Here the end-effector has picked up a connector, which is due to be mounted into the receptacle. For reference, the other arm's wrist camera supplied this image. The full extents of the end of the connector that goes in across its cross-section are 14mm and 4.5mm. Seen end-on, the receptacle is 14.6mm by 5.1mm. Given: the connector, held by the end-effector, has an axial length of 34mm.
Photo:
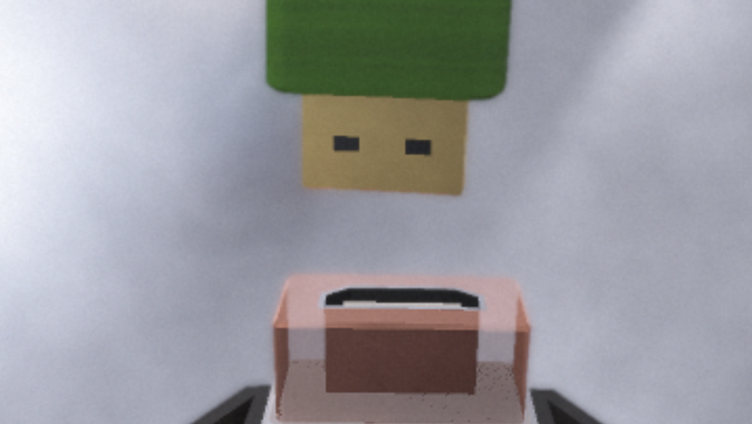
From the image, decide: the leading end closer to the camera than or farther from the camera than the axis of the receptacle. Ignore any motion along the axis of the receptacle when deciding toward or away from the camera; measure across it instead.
closer
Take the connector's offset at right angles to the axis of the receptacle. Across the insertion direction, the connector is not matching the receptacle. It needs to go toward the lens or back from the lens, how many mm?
Back from the lens, 3.0 mm.
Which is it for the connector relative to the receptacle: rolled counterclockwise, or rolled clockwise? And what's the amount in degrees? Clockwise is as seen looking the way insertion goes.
7.9° clockwise
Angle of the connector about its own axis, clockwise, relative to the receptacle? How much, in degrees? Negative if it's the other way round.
7.9
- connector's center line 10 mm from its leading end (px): (388,75)
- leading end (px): (385,185)
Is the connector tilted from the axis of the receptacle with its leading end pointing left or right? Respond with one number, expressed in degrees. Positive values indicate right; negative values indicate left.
0.1
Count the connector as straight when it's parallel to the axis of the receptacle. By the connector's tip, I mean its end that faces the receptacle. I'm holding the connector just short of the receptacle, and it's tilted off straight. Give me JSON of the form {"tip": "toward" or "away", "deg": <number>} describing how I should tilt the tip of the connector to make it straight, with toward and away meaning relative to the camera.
{"tip": "toward", "deg": 2.7}
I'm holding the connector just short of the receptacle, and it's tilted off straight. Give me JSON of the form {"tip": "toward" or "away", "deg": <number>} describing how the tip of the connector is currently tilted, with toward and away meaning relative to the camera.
{"tip": "away", "deg": 2.7}
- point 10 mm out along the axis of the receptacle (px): (404,196)
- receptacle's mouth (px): (402,297)
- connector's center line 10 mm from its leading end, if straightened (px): (388,74)
